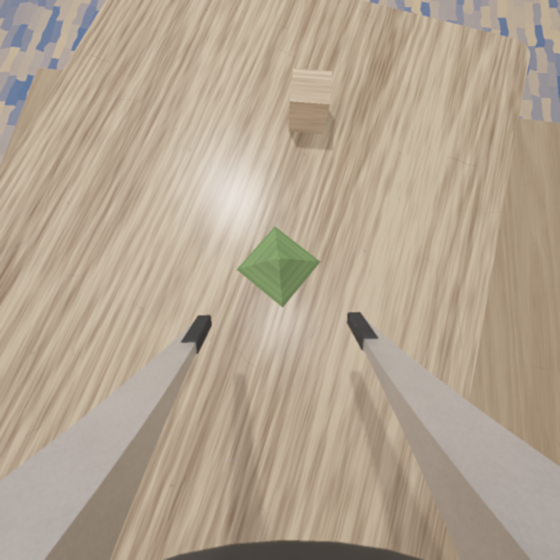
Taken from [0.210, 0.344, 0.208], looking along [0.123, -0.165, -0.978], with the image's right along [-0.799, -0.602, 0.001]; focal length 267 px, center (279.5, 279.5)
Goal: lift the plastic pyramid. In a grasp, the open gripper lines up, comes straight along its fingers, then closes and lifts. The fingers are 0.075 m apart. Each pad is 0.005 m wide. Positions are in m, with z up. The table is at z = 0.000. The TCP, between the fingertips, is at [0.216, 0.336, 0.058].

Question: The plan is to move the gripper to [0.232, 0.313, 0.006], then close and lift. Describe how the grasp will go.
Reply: It slips out of the fingers as they lift.
